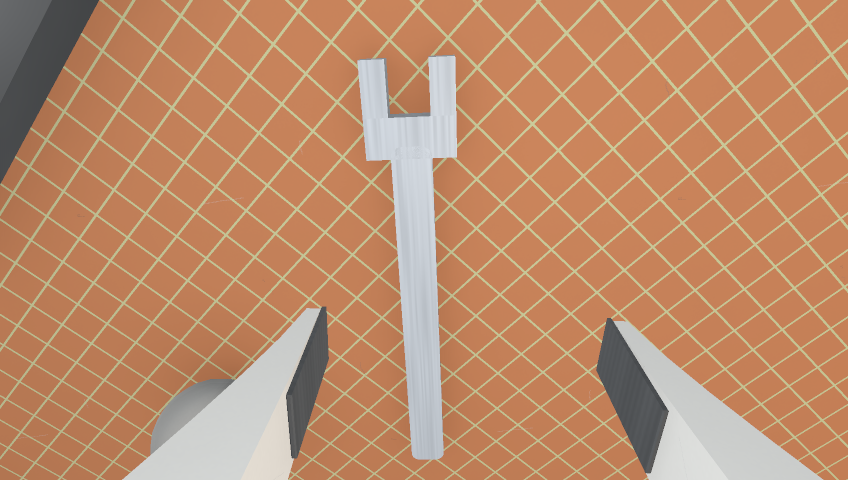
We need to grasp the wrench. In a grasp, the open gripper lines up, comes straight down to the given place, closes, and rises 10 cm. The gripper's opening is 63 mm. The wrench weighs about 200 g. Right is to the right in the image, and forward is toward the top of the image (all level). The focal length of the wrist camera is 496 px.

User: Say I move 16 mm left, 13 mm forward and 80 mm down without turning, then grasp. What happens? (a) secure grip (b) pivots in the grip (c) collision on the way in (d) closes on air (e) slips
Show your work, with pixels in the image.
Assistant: Open fingertips: (323, 181) and (494, 188)
Their height above the table: 5 mm
Way in: clear.
The fingers overlap it by 4 mm from their tips.
Width at the pads: 15 mm
Once gripped, the pads press on it head-on.
Weight: about 200 g
Center of mass: (418, 270), 36 mm horizontally from the middle of where it's gripped
The pads can hold that.
Answer: a

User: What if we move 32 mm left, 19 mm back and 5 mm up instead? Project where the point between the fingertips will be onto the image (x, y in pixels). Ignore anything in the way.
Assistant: (329, 416)
